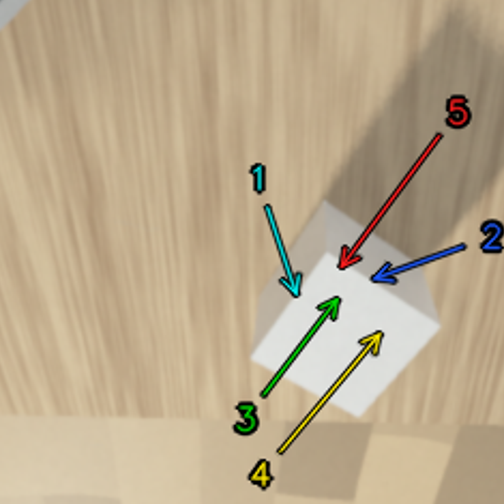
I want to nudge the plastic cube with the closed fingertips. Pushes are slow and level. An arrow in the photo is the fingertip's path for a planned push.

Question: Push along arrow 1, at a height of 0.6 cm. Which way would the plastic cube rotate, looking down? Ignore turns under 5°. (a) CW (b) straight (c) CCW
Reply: c
